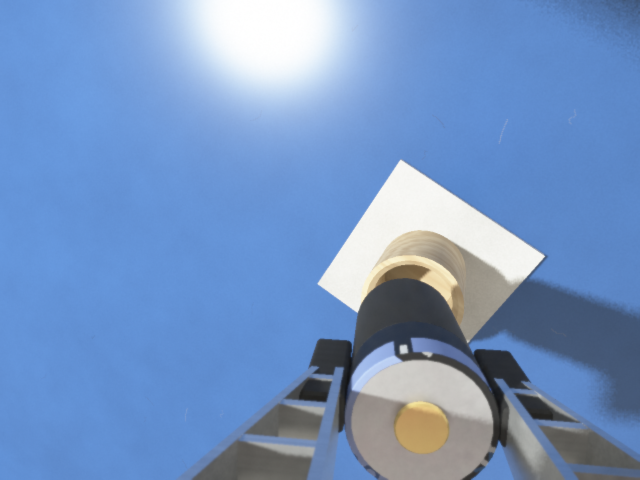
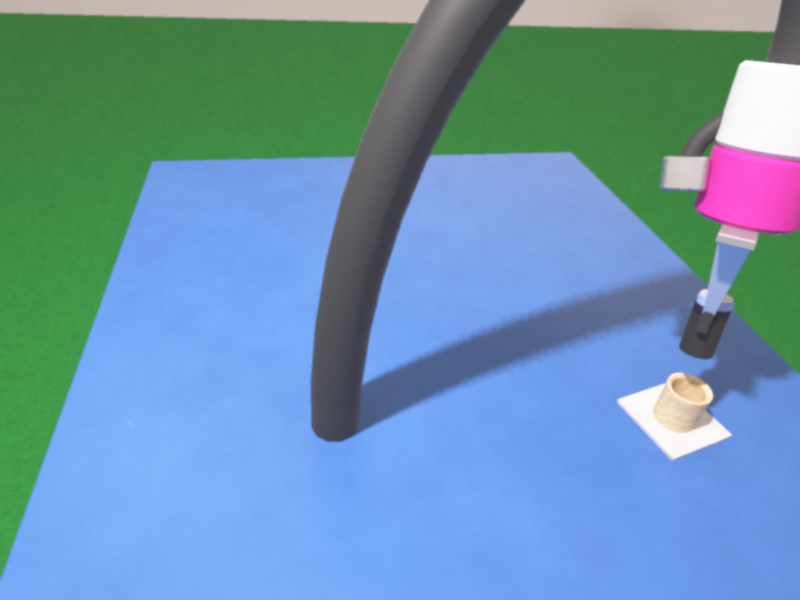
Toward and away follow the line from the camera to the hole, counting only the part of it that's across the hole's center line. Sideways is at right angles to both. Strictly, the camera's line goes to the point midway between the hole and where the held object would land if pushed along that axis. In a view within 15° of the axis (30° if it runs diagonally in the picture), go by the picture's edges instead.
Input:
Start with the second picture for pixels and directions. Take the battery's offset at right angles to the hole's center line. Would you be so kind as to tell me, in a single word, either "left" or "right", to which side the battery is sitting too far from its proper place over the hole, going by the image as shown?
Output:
left
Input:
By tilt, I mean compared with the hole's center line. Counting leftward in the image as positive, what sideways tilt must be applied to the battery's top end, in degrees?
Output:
-6°
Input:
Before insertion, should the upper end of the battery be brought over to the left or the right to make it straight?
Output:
right
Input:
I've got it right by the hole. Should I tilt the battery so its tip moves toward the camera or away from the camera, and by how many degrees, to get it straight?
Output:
Tip away from the camera, 10°
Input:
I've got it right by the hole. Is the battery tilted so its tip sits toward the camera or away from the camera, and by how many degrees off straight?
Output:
Tip toward the camera, 10°
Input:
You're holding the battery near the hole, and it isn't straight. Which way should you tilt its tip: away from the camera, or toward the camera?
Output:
away
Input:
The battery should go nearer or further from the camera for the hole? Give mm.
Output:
Nearer, 2 mm.
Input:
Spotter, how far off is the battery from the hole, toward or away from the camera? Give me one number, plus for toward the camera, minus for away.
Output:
-2 mm
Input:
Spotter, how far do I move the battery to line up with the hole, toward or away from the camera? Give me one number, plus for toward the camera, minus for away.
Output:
+2 mm
